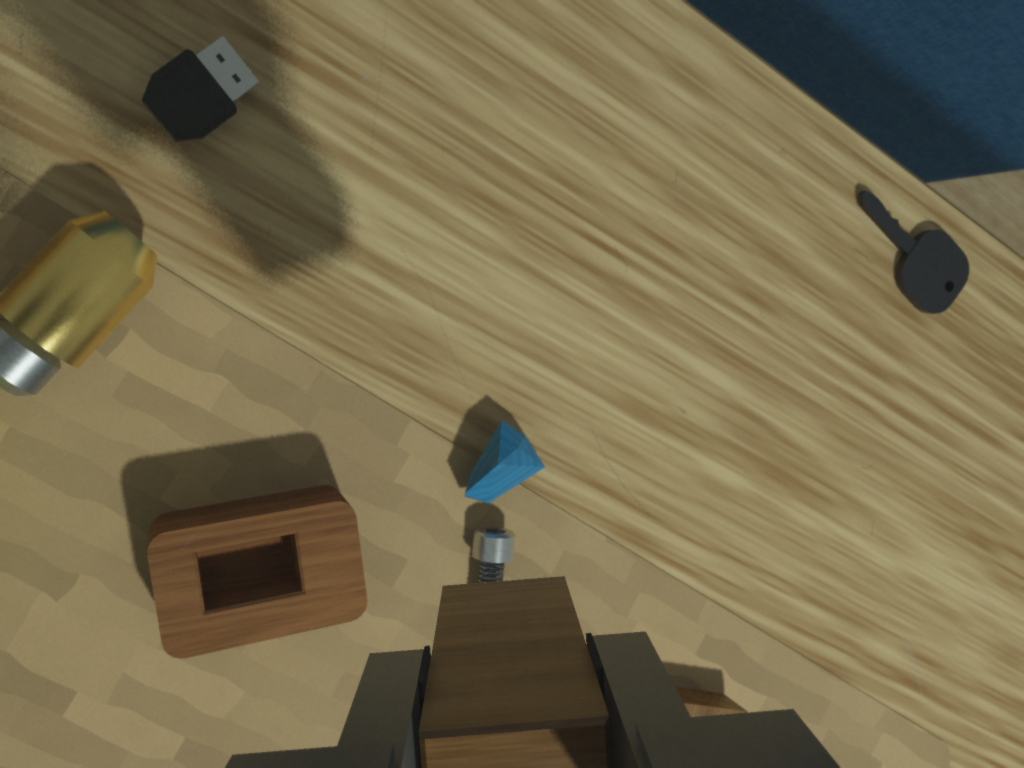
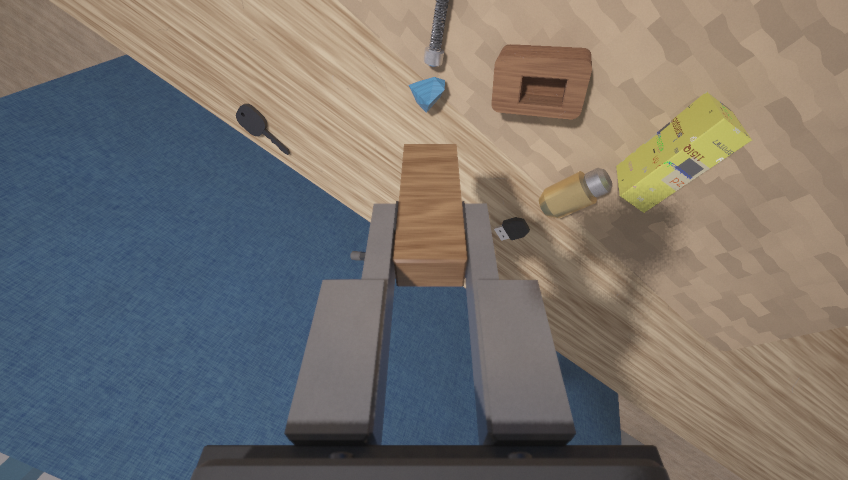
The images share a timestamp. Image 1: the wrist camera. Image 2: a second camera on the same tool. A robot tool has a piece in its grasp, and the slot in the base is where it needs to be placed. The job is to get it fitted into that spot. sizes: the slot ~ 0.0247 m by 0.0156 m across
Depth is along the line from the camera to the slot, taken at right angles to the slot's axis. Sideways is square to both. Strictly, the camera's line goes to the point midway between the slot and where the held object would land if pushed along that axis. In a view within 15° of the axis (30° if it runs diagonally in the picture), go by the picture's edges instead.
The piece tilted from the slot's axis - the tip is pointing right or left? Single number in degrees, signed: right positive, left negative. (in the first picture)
14
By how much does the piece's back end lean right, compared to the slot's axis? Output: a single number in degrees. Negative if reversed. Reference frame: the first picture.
-14
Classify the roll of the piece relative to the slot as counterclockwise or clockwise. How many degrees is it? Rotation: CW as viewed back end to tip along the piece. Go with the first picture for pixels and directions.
Clockwise, 3 degrees
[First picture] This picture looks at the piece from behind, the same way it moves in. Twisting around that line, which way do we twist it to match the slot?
Counterclockwise.
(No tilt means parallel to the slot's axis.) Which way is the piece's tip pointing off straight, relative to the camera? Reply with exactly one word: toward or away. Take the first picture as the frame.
away
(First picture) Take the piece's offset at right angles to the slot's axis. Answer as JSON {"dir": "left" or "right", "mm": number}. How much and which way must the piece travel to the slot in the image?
{"dir": "left", "mm": 42.1}
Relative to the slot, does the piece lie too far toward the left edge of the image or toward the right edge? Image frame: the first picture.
It lies too far toward the right edge.
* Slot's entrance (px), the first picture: (250,572)
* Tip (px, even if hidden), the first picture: (506,616)
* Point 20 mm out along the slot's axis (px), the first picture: (256,596)
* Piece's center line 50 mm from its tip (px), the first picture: (514,722)
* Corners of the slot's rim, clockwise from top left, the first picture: (195,552), (294,534), (302,591), (204,612)
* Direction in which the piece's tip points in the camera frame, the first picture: [-0.03, -0.06, 1.00]
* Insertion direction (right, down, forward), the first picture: [-0.33, -0.09, 0.94]
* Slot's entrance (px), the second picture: (542,92)
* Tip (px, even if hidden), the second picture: (430,156)
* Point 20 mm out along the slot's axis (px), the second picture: (539,106)
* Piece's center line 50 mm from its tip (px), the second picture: (430,235)
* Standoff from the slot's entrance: 77.3 mm
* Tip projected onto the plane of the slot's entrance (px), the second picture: (467,93)
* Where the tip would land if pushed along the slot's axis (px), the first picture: (413,524)
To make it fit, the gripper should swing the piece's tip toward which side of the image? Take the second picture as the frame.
Right
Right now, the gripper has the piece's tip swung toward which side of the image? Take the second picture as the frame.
Left
